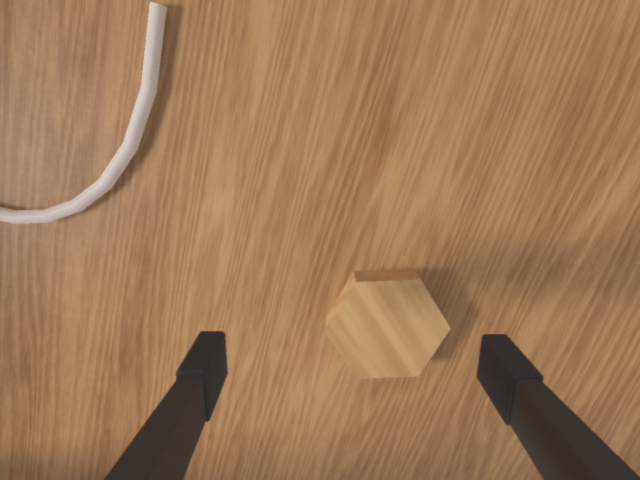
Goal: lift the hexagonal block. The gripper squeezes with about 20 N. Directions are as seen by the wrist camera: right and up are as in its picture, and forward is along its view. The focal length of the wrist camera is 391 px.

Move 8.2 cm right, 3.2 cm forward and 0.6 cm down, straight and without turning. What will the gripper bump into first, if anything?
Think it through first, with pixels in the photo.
Path of the gripper's tip: (352, 354) to (556, 345)
Height above the table: 6.1 cm to 3.1 cm
Nothing is in the way.
Answer: Nothing

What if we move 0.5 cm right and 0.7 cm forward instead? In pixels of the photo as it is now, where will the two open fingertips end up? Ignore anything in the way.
(248, 347) and (486, 350)

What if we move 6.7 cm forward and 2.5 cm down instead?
(259, 364) and (421, 366)

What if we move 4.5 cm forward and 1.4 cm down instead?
(252, 356) and (435, 358)

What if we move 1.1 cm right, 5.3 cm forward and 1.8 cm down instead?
(279, 357) and (453, 360)
